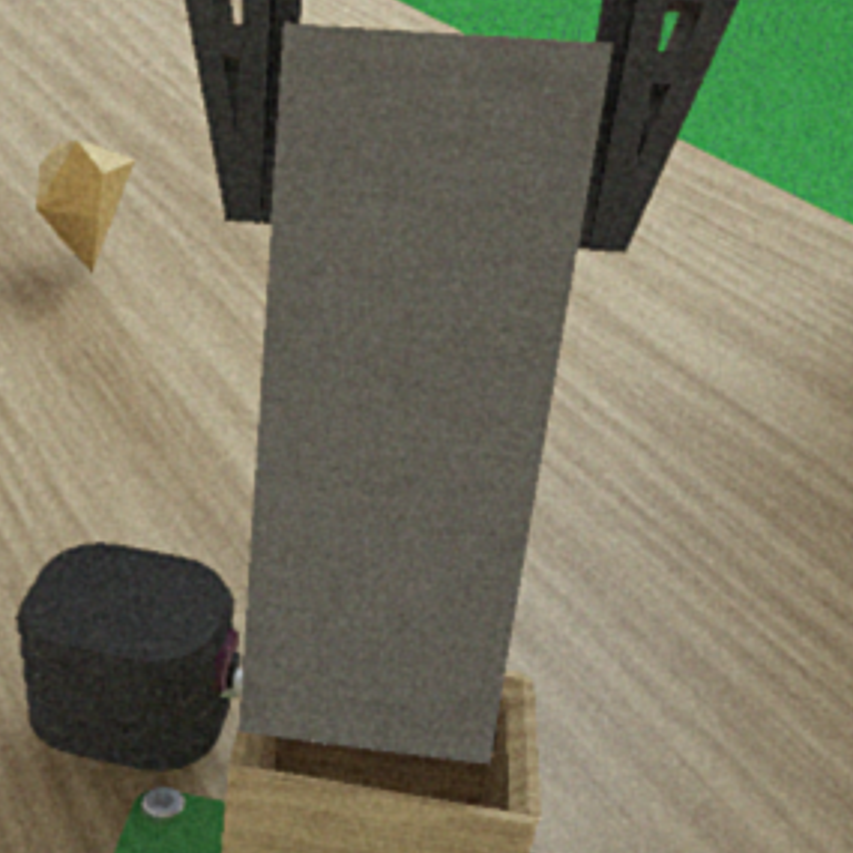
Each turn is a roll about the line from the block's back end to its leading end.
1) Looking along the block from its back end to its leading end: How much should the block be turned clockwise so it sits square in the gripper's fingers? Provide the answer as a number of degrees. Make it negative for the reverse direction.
0

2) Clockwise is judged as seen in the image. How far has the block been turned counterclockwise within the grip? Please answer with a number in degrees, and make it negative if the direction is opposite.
0
